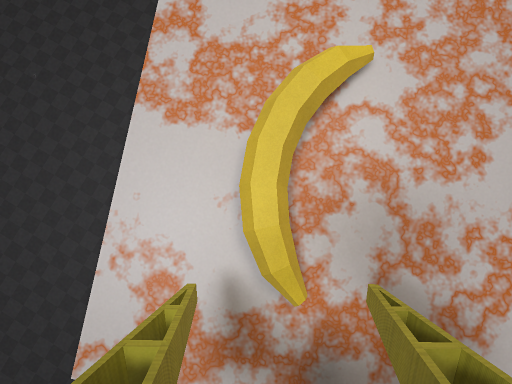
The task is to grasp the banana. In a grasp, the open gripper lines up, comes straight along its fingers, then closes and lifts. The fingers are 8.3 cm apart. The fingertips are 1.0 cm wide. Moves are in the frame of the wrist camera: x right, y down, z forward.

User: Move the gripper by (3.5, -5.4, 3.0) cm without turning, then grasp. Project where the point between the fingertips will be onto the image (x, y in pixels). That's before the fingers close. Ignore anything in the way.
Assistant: (336, 183)

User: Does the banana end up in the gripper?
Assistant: No

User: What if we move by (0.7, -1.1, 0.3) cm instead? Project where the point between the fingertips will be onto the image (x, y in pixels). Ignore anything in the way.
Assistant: (295, 268)

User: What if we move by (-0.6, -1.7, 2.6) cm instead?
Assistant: (266, 248)

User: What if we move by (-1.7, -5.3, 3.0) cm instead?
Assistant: (248, 184)

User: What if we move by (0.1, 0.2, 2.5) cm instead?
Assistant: (278, 281)
